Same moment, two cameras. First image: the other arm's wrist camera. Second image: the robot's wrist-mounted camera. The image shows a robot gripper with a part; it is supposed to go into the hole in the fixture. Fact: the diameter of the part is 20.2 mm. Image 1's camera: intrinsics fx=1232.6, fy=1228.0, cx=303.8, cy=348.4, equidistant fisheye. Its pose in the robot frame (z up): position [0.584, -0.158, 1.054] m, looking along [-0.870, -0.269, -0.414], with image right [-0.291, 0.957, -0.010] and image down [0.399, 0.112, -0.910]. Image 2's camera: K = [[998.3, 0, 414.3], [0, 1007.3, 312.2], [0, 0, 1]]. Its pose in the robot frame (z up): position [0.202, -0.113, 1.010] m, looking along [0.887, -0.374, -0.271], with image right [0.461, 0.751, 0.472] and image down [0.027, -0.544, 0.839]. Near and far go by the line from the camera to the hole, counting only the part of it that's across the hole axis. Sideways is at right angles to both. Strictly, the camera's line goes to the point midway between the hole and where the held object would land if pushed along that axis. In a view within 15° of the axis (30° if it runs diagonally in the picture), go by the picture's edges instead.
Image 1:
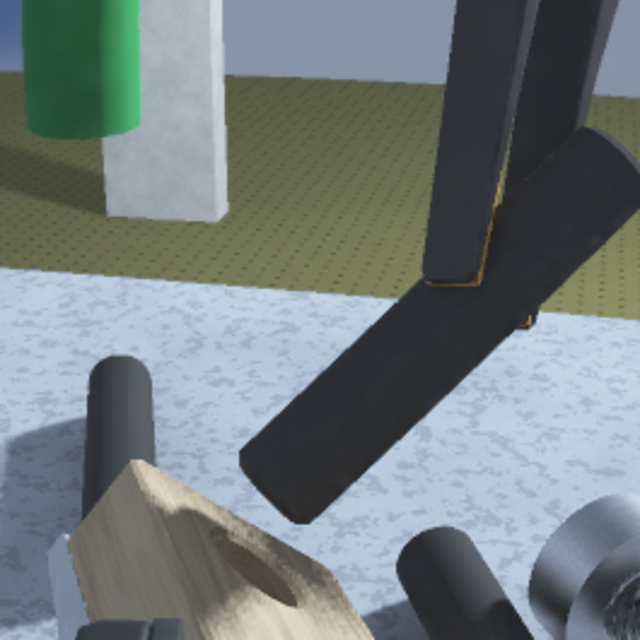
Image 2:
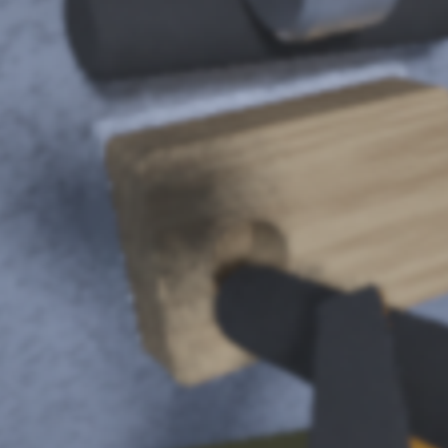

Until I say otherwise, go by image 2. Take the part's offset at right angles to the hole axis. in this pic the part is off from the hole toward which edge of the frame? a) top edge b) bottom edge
b

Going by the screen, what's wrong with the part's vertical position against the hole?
It's low

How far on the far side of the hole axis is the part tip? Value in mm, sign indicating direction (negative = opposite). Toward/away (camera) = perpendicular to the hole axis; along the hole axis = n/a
-1.5

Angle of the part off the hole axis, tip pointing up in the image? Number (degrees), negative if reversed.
-6

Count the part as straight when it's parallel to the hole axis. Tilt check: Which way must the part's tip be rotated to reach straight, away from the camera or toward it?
The tip must be rotated 8° toward the camera.

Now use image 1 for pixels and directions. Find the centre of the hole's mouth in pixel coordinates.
[258, 567]

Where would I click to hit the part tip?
[267, 493]

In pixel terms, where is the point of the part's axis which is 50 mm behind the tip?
[453, 318]

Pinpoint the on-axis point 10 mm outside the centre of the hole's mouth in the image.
[290, 529]

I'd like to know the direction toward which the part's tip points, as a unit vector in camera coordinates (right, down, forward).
[-0.72, 0.69, 0.01]

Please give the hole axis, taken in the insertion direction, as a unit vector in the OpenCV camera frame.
[-0.62, 0.77, 0.12]

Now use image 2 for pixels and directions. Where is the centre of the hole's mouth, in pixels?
[253, 263]

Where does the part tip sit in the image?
[252, 306]

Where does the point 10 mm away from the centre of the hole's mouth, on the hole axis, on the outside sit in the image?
[273, 276]

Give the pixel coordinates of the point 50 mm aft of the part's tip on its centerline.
[360, 351]

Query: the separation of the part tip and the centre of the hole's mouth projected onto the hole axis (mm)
11.9 mm

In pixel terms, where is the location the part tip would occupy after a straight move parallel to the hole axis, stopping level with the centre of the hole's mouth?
[229, 290]

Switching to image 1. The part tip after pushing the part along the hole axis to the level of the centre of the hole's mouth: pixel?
[230, 538]

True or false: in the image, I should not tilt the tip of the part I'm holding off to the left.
True

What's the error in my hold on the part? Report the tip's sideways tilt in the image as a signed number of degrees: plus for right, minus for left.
-7°
